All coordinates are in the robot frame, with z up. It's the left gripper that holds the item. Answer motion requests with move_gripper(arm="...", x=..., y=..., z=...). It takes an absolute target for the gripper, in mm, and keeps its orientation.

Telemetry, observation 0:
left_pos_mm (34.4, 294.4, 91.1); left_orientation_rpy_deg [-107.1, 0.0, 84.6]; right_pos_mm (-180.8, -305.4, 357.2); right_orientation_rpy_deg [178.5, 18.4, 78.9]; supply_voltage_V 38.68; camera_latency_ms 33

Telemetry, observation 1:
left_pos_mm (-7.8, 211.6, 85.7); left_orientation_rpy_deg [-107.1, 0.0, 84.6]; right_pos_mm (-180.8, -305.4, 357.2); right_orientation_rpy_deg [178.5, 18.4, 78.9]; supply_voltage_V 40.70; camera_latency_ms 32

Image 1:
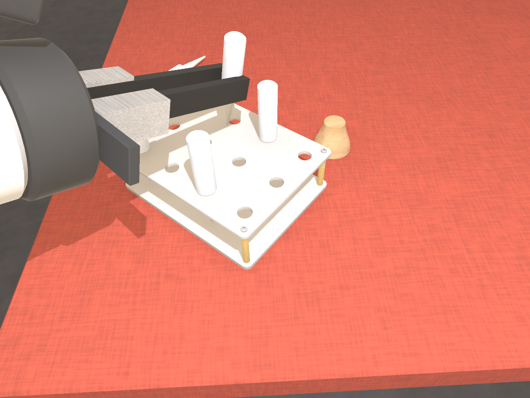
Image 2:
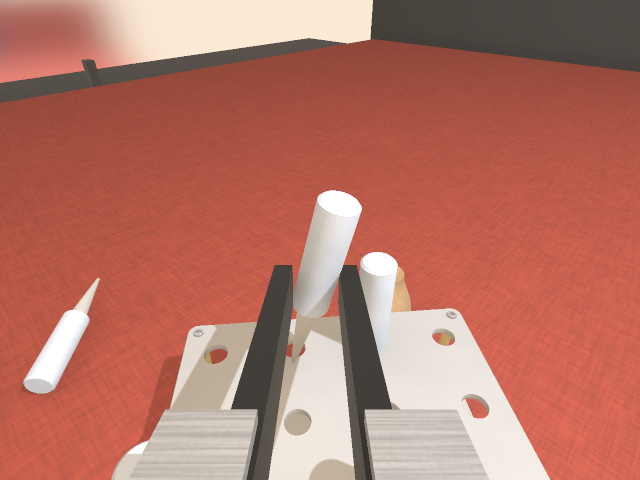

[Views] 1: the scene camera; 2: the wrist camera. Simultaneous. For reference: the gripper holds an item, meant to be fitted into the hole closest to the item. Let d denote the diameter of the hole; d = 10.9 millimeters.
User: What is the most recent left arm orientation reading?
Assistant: [-107.1, 0.0, 84.6]

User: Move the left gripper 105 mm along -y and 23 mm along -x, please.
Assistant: move_gripper(arm="left", x=-30.8, y=106.6, z=85.7)
